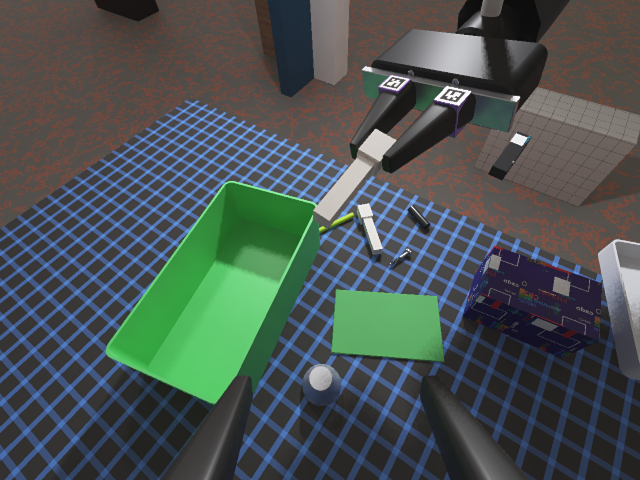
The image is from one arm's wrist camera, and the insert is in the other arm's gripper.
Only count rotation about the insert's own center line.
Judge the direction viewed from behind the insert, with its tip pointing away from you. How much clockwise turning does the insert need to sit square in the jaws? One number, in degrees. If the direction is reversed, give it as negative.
+20
